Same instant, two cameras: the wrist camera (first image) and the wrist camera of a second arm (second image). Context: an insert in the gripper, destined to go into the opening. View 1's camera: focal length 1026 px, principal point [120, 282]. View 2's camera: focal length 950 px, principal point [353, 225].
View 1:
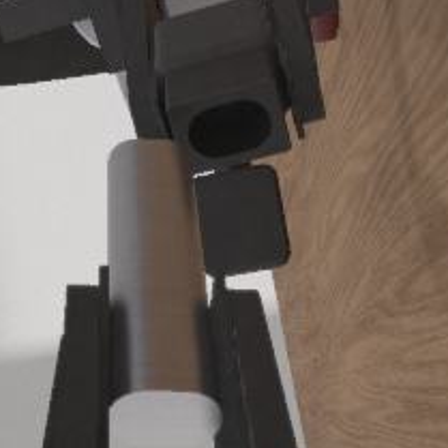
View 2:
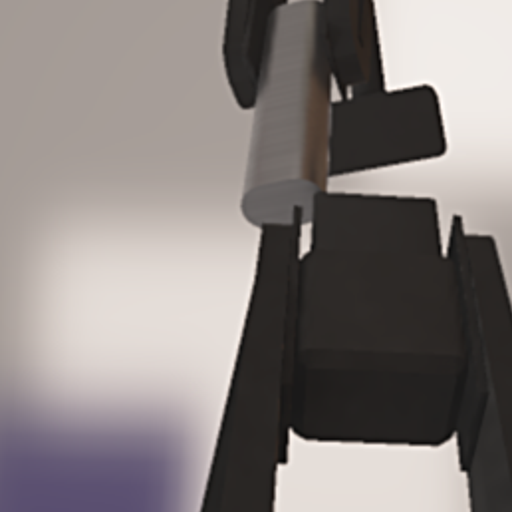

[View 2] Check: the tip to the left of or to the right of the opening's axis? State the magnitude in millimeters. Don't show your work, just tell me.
left, 15 mm
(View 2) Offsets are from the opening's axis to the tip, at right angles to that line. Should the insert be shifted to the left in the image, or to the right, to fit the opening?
It should be shifted to the right.
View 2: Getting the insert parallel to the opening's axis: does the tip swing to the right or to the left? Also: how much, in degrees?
right, 1°
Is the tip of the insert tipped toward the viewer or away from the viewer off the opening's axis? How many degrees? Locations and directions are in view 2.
away, 3°
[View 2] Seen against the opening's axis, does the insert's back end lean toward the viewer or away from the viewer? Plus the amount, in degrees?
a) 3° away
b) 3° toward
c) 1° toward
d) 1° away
b
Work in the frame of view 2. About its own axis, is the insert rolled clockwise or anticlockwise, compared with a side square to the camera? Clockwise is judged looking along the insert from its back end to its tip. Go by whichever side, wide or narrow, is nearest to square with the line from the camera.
clockwise
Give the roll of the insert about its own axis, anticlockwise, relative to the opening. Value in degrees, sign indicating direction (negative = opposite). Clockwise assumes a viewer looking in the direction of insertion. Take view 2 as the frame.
-20
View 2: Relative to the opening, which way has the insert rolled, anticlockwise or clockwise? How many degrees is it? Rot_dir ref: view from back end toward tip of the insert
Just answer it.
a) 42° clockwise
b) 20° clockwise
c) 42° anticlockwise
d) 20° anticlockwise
b
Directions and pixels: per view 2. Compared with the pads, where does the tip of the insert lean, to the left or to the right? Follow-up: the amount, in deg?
0°
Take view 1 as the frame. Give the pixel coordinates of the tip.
[149, 164]
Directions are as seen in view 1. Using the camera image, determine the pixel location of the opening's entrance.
[229, 129]
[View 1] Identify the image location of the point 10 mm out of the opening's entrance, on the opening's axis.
[234, 157]
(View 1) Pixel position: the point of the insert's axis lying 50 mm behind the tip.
[161, 361]
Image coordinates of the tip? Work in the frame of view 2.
[283, 205]
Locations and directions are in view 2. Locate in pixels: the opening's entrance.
[371, 230]
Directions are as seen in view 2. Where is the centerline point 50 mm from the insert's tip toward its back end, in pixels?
[298, 48]
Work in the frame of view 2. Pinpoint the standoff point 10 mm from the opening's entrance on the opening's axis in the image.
[370, 192]
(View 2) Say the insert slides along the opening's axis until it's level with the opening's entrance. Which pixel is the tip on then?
[281, 228]
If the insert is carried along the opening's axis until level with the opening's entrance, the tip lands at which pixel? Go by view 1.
[149, 146]
